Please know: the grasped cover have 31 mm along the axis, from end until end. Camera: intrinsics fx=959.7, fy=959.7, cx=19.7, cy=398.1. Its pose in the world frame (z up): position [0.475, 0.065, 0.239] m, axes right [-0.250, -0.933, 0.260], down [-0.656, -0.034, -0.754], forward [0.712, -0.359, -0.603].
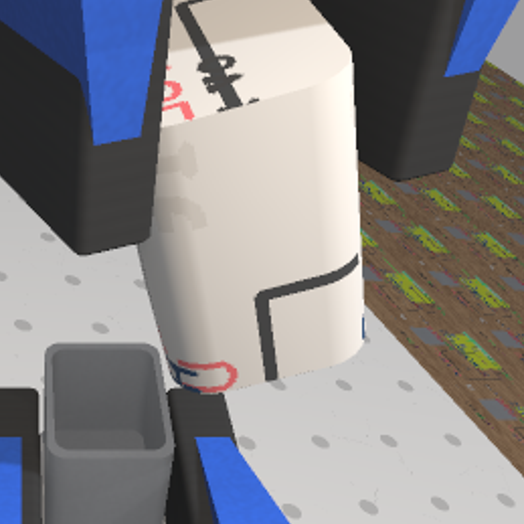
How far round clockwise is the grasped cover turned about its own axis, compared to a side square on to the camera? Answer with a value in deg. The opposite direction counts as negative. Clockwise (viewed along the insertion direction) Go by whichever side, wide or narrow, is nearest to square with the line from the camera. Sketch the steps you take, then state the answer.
Across its leading end, its midline runs from (157, 328) to (337, 283)
Square to the camera, that would run from (156, 320) to (341, 290)
So it's rolled about 8° anticlockwise
So: -8

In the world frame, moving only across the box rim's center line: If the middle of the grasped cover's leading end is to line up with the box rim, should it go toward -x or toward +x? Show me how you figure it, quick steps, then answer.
Move to the right ≈ -15.0 mm, along [-0.44, -0.86, 0.24]
Move further from the camera ≈ -1.5 mm, along [0.90, -0.43, 0.12]
x: -15.0 × -0.44 + -1.5 × 0.9 = 5.2 mm
So: +x

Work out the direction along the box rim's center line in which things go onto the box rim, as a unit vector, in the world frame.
[0.00, -0.27, -0.96]

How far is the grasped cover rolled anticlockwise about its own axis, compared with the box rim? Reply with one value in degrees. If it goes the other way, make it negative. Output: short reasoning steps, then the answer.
Across its leading end, its midline runs from (157, 328) to (337, 283)
Matched to the box rim, that would run from (156, 325) to (339, 286)
So it's rolled about 4° anticlockwise
So: 4

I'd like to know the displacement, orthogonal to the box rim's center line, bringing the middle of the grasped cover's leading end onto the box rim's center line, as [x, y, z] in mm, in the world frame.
[5.3, 13.6, -3.8]

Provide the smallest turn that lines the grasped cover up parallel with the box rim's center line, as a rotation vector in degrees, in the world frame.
[15, -5, 1]

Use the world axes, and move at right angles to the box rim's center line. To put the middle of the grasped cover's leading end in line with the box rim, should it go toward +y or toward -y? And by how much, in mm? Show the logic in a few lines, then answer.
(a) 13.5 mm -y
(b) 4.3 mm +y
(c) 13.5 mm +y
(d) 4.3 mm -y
Move to the right ≈ -15.0 mm, along [-0.44, -0.86, 0.24]
Move further from the camera ≈ -1.5 mm, along [0.90, -0.43, 0.12]
y: -15.0 × -0.86 + -1.5 × -0.43 = 13.5 mm
So: c

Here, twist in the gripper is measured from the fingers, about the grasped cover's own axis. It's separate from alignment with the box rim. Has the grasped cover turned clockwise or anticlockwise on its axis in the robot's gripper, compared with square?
Clockwise

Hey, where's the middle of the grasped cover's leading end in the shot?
(246, 306)

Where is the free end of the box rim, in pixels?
(106, 396)

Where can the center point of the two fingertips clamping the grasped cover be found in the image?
(223, 170)

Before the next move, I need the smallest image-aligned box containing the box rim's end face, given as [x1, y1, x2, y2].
[44, 342, 176, 458]

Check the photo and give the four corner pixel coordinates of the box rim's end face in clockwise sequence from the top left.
(44, 342), (157, 342), (176, 458), (47, 458)

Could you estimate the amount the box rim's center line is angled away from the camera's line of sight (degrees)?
48

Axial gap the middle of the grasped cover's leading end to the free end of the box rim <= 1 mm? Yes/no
No

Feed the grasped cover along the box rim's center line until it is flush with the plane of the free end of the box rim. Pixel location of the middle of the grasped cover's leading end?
(226, 405)

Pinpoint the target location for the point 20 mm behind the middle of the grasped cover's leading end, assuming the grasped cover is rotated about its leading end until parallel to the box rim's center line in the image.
(278, 146)
